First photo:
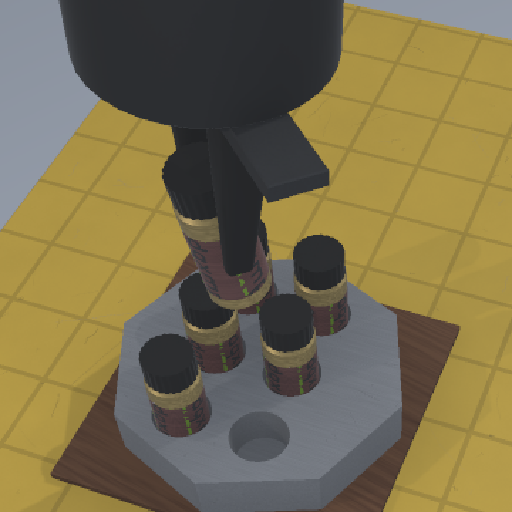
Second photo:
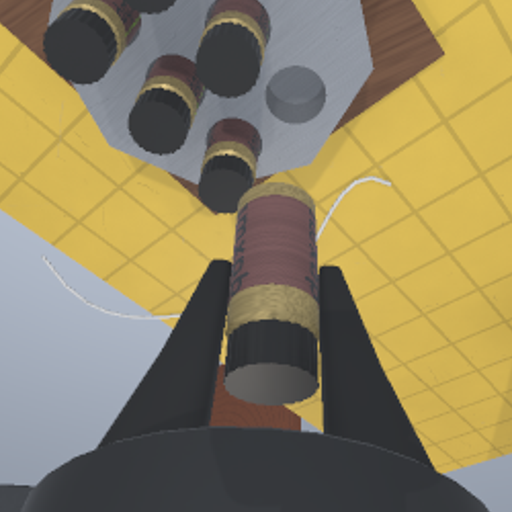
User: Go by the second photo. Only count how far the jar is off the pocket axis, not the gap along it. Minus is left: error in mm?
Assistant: -5.4 mm
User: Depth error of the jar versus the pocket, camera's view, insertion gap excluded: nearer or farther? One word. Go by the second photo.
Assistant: nearer
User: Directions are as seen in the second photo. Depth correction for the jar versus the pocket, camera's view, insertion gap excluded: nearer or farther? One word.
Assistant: farther
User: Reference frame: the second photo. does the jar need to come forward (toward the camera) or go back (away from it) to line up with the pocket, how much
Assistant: back, 4.1 mm
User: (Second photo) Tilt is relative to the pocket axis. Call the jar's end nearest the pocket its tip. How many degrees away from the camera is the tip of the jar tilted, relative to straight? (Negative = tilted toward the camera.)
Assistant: -8°
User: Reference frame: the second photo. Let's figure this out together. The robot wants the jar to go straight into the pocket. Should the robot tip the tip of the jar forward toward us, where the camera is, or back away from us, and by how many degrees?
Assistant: Back away from us, 8 degrees.
